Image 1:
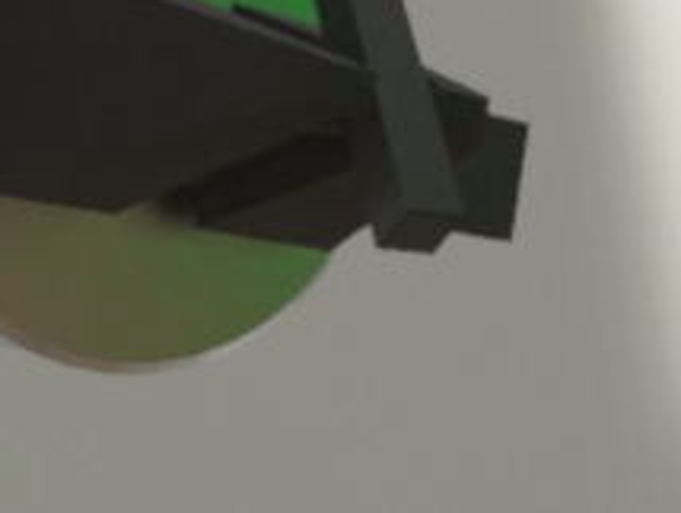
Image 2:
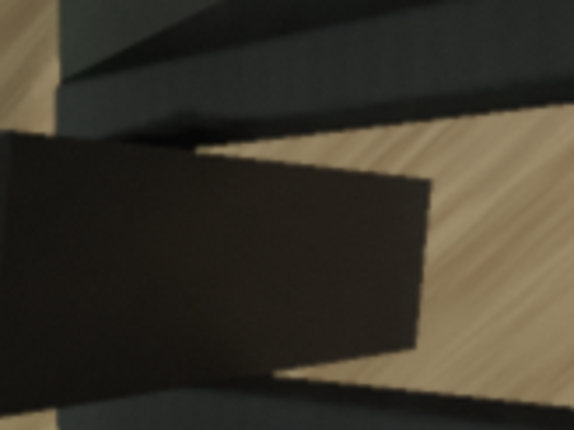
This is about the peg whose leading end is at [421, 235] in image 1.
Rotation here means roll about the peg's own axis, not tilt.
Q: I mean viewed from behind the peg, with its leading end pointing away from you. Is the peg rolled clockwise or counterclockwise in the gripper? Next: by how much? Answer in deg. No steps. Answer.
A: Clockwise, 6°

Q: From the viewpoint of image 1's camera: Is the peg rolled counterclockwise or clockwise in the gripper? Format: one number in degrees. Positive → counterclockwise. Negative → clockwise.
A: +6

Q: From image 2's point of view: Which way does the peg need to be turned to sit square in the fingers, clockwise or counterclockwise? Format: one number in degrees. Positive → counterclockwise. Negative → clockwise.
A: +6
